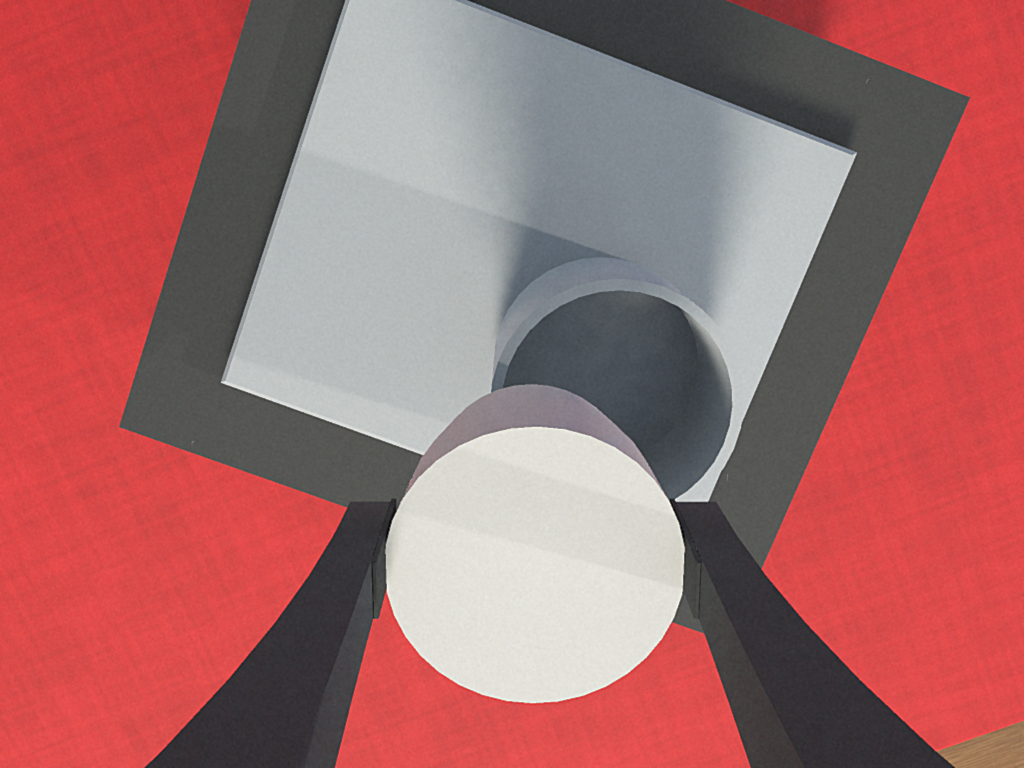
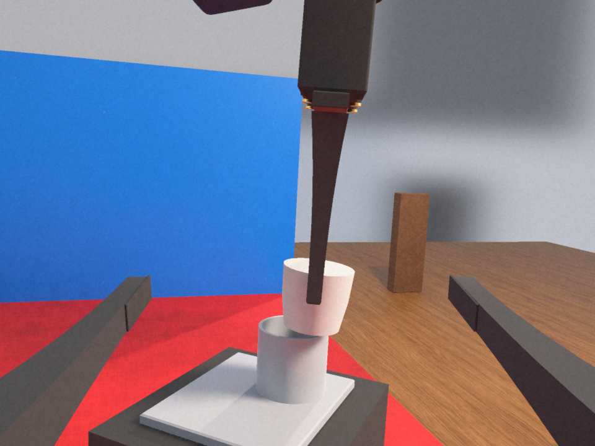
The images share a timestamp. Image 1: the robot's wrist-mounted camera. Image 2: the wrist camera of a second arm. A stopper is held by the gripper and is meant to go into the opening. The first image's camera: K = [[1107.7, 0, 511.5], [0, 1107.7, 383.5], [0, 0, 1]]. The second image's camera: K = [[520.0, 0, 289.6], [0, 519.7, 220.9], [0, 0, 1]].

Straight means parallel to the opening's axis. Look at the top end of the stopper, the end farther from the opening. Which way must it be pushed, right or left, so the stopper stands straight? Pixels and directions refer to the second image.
Left
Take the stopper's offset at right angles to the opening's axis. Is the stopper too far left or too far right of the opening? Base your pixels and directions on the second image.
right
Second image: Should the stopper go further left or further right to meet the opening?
left
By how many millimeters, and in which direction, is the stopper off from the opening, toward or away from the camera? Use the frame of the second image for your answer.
13.3 mm toward the camera
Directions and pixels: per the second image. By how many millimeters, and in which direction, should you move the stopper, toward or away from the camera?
13.3 mm away from the camera
